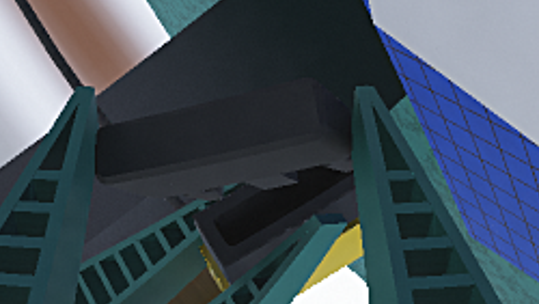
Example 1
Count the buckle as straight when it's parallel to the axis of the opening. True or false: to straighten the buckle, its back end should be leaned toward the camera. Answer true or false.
false
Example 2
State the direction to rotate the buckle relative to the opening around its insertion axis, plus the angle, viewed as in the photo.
counterclockwise, 26°
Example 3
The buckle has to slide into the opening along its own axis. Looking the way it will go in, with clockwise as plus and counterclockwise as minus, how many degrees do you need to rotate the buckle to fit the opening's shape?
-26°
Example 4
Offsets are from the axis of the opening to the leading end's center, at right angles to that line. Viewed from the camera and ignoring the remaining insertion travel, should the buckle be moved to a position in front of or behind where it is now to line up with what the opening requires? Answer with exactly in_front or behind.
behind
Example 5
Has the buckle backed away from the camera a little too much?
No
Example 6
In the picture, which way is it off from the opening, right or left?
left
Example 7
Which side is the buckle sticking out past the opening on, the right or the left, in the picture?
left
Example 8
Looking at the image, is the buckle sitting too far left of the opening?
Yes
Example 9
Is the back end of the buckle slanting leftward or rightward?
It slants leftward.
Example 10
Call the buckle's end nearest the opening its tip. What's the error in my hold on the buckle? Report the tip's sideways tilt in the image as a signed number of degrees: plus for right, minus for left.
16°
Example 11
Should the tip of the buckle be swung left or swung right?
It should be swung left.
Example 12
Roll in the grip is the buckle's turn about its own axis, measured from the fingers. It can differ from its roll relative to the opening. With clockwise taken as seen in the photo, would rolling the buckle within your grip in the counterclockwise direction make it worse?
Yes
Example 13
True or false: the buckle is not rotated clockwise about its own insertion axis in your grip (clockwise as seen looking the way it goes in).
True
